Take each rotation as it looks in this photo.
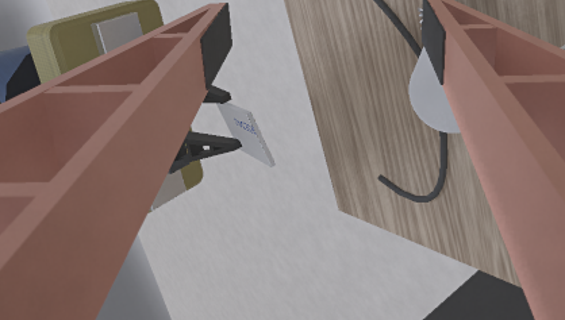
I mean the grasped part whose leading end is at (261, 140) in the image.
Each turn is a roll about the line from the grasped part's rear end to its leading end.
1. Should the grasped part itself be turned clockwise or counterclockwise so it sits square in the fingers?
Clockwise
